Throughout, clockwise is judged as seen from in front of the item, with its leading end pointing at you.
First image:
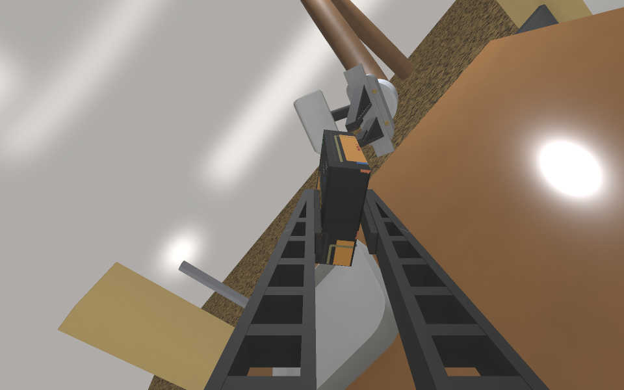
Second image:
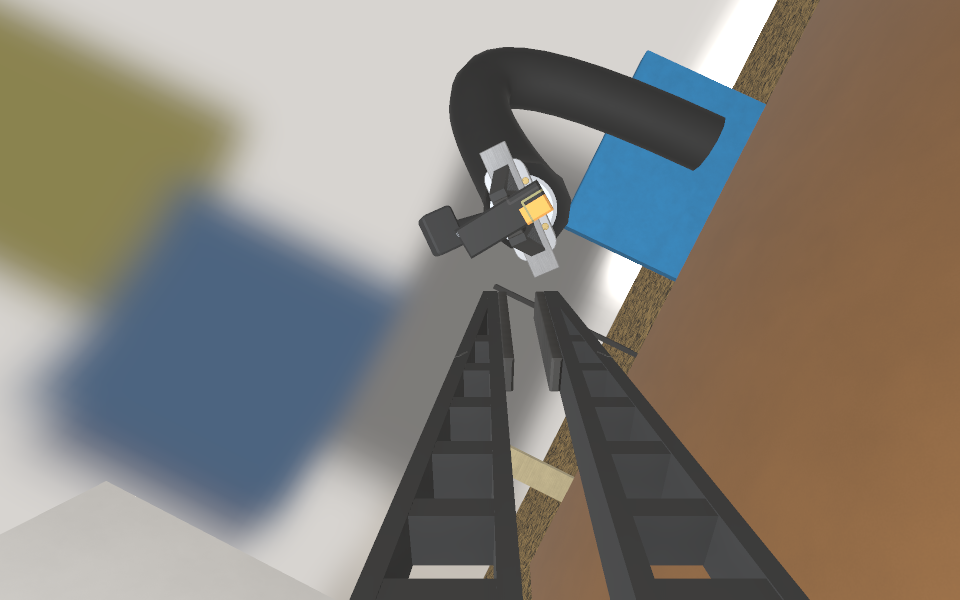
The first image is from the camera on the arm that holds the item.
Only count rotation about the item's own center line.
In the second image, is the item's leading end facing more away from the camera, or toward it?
toward
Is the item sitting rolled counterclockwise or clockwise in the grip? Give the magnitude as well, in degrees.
counterclockwise, 6 degrees
